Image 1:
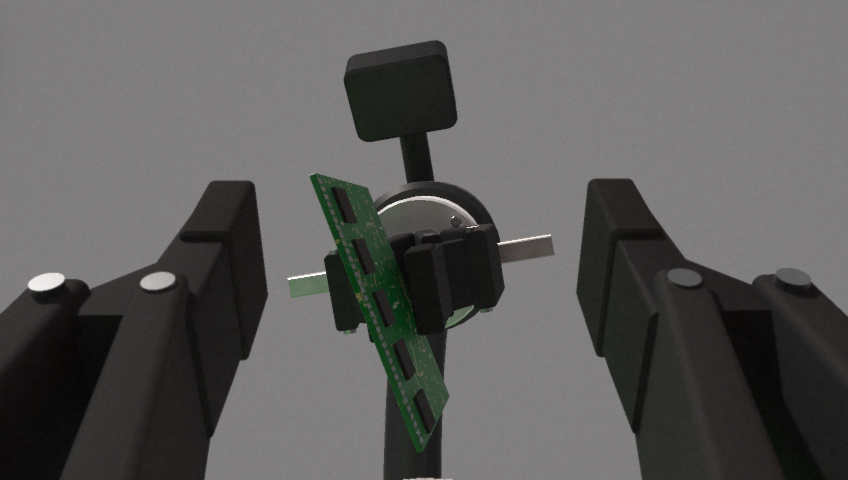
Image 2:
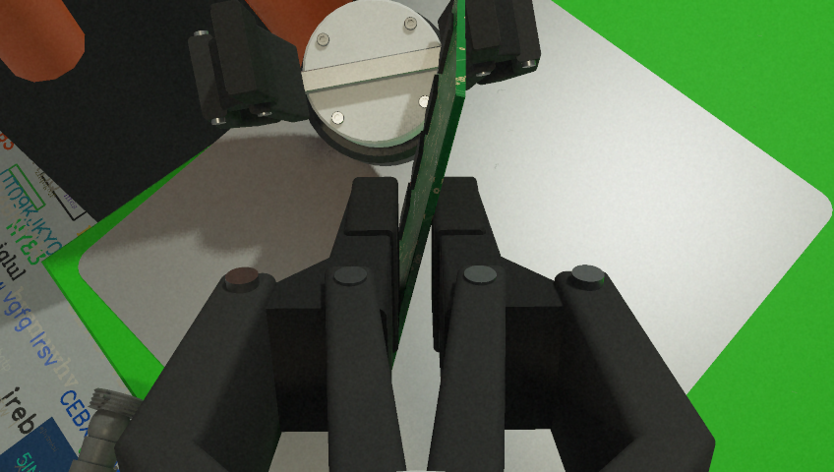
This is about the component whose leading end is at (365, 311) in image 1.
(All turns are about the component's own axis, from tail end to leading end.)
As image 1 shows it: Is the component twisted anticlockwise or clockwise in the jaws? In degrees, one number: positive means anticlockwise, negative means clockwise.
12

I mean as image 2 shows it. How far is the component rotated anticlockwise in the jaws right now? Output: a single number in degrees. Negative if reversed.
-12

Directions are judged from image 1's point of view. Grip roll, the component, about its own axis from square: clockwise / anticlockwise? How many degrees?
12° anticlockwise

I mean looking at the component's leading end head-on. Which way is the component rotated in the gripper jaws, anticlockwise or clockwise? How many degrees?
12° anticlockwise

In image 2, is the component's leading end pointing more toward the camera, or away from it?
away
